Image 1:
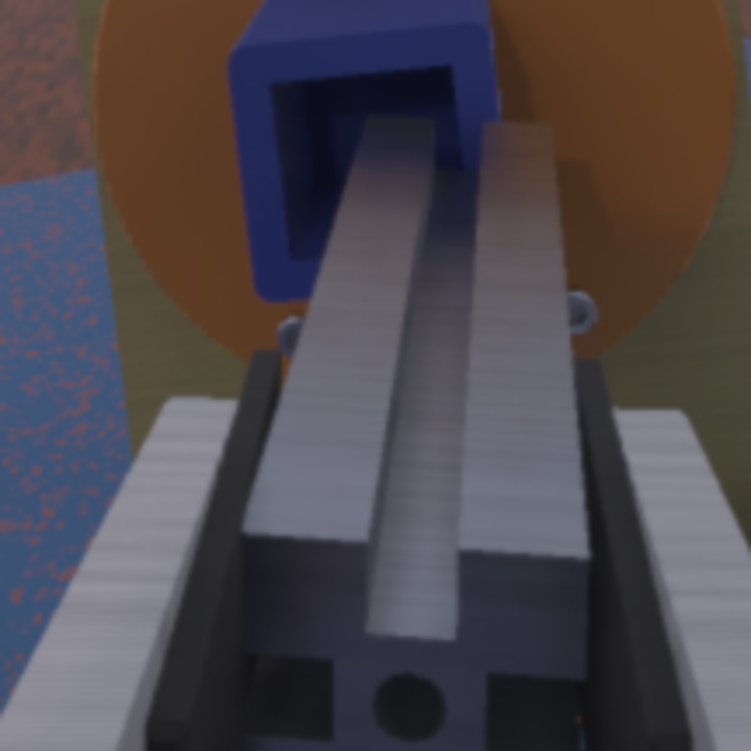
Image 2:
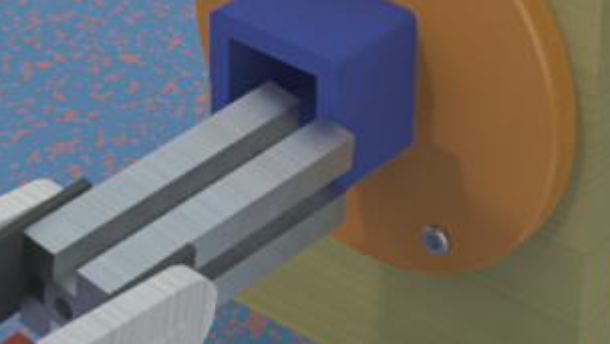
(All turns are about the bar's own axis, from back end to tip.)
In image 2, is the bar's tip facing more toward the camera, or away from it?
Away
